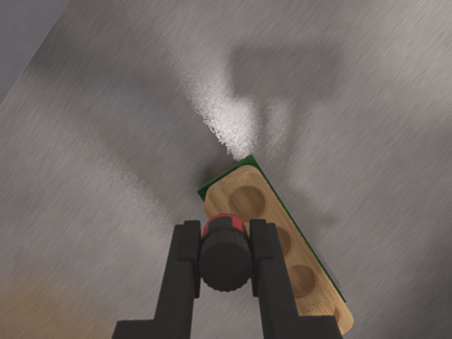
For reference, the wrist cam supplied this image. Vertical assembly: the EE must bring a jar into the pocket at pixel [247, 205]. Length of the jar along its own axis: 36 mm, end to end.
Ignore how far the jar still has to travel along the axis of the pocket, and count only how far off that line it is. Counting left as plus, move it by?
-15.3 mm
